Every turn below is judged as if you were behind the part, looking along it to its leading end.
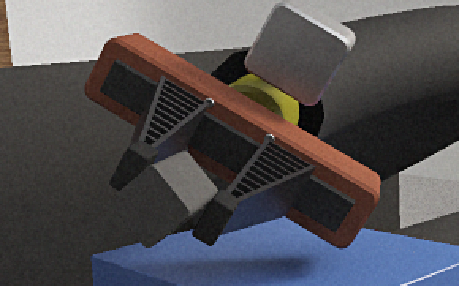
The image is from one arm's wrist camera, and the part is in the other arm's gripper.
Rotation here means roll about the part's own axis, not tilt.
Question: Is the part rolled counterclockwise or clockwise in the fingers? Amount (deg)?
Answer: counterclockwise, 19 degrees

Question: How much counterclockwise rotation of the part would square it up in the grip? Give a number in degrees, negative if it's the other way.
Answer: -19
